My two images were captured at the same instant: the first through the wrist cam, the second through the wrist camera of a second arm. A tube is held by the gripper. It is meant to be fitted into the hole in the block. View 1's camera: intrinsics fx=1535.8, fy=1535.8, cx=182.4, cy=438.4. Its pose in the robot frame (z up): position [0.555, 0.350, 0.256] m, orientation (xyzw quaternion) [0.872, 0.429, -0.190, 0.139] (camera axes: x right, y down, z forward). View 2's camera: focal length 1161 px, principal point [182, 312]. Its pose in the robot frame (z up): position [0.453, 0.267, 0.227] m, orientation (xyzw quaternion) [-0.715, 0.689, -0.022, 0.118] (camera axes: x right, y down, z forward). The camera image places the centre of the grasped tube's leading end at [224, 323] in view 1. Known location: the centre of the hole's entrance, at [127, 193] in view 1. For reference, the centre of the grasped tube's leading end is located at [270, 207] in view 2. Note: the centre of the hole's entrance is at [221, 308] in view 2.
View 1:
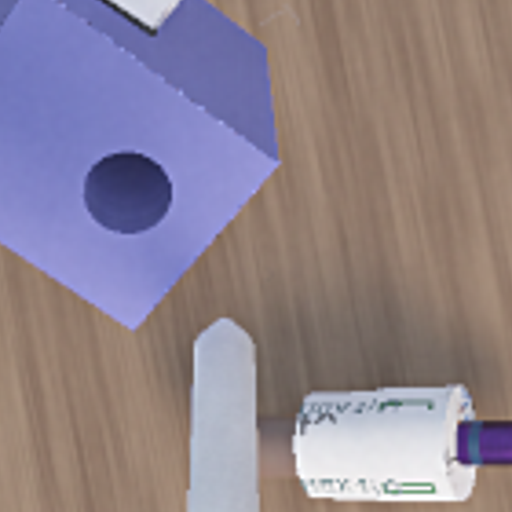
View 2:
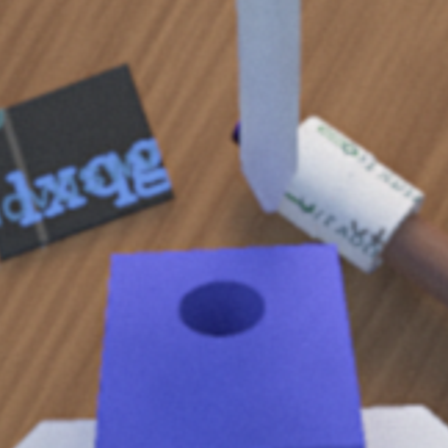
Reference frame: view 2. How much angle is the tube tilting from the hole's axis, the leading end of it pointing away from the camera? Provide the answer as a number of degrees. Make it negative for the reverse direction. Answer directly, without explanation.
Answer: 1

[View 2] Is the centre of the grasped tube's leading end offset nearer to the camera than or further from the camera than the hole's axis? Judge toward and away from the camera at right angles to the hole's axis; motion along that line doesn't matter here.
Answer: Further

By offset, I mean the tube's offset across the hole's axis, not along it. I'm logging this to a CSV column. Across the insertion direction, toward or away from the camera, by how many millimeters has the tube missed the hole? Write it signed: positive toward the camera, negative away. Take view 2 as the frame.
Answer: -22.0

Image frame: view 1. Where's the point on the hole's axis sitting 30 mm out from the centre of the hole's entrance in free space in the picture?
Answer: [118, 306]

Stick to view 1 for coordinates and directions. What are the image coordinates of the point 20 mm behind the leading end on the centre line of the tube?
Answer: [224, 403]

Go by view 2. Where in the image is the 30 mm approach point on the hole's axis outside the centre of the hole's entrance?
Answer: [208, 107]

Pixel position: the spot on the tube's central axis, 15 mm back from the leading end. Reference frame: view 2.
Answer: [269, 118]

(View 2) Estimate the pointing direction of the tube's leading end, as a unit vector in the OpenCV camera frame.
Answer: [0.06, 0.76, 0.65]

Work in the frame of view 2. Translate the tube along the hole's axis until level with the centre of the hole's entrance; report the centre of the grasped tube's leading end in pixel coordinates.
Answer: [270, 208]

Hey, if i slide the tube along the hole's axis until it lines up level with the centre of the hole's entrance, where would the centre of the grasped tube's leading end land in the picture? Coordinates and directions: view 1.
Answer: [224, 323]

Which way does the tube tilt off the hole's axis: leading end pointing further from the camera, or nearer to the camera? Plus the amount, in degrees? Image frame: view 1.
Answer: 0°

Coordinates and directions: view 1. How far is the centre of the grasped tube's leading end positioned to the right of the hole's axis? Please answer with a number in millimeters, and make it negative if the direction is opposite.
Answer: 13.2

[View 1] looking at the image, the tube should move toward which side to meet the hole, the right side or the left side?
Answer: the left side
